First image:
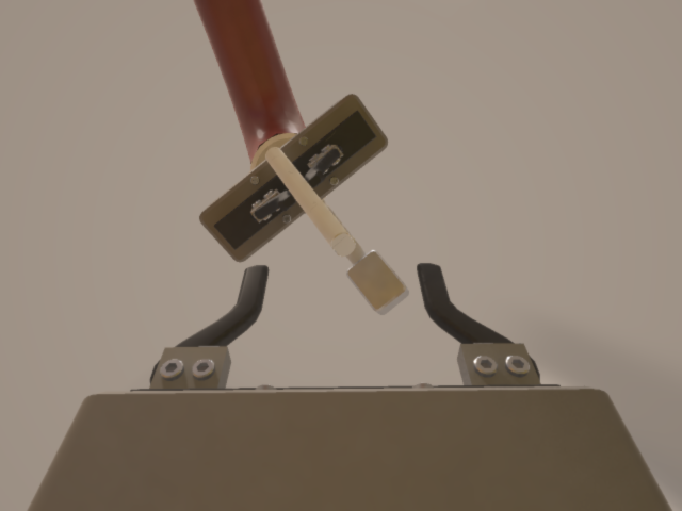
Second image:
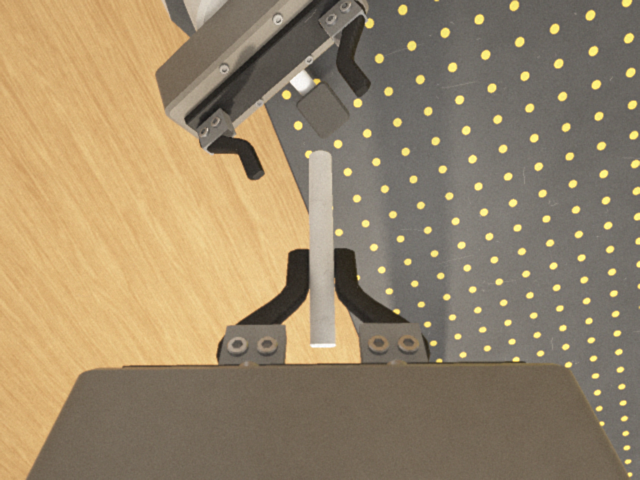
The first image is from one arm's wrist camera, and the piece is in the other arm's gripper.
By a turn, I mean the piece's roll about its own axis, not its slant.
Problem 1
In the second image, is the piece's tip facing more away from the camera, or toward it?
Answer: Away
